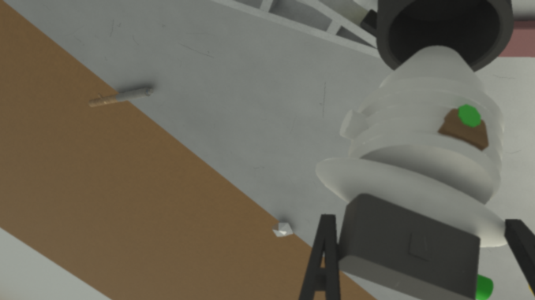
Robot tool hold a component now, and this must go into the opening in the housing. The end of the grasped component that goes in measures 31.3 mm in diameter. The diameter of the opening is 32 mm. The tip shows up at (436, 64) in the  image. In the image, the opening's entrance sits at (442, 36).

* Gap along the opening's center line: 0.56 cm
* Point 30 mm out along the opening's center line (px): (445, 115)
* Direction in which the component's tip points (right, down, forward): [0.26, -0.86, 0.43]
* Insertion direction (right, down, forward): [0.13, -0.88, 0.46]
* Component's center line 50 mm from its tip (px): (415, 203)
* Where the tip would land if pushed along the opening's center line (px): (435, 50)
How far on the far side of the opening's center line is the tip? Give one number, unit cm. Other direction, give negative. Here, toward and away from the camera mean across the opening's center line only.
+0.54
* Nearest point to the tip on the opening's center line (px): (442, 50)
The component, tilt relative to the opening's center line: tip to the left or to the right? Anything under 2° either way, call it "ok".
Right
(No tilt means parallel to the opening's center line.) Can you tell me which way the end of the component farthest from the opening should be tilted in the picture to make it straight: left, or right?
Right
